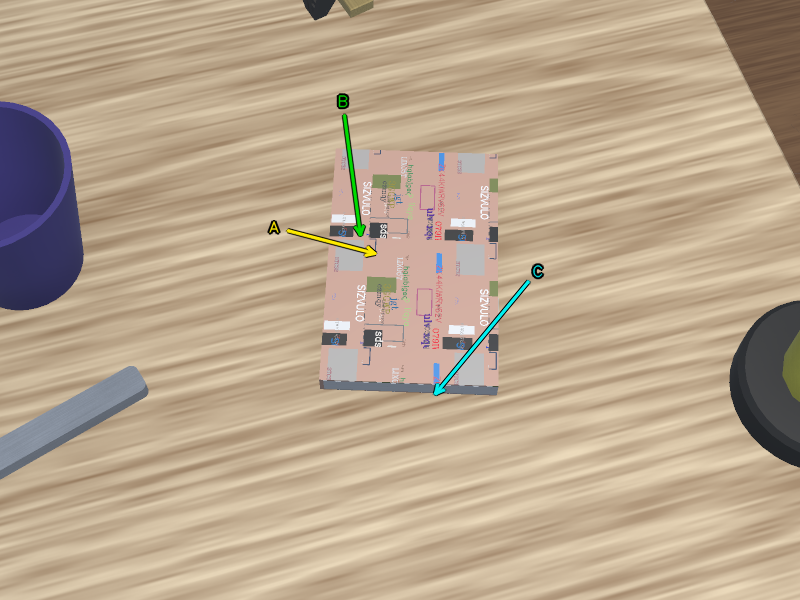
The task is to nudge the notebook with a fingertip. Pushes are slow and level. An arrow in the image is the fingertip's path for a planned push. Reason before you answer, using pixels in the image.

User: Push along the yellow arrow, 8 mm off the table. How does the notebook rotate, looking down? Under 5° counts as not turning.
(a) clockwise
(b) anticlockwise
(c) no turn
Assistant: Center of mass: [412, 266]
Path: [288, 230] to [374, 253]
Looking along the push, its line passes 1 mm left of the center of mass.
That leaves almost no lever to turn it.
Answer: c
